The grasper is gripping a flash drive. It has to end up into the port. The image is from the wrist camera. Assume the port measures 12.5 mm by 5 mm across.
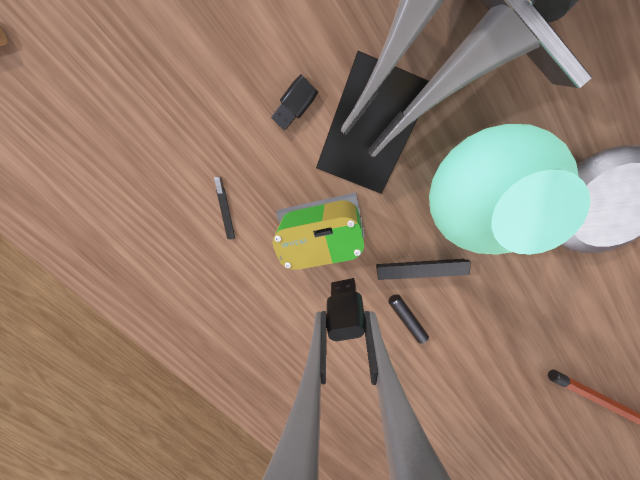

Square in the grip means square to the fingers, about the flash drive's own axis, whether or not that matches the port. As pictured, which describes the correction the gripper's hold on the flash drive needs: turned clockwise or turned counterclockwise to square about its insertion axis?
It needs to be turned clockwise.
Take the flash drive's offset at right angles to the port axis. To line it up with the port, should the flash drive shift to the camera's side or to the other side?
the camera's side
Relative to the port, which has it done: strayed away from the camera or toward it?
away
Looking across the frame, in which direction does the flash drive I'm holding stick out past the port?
To the right.
